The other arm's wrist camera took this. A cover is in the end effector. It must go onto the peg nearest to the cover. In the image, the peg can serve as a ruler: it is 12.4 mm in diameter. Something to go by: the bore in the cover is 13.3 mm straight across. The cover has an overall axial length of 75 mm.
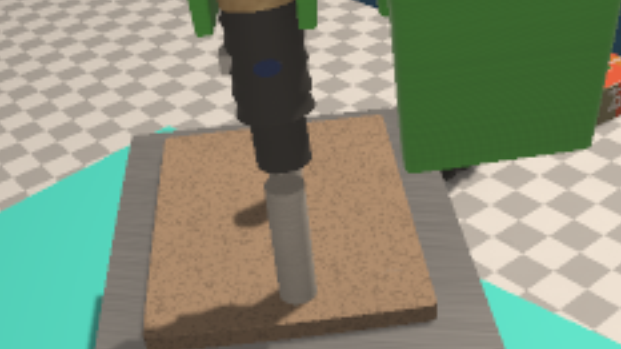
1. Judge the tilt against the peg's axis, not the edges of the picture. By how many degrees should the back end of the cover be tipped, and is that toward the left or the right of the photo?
2.8°, toward the right.
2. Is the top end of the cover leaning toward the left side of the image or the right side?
Left side
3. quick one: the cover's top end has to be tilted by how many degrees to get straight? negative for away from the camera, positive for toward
+6.4°
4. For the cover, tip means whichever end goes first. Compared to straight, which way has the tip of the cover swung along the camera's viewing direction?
Toward the camera
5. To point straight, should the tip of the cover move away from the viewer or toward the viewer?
away
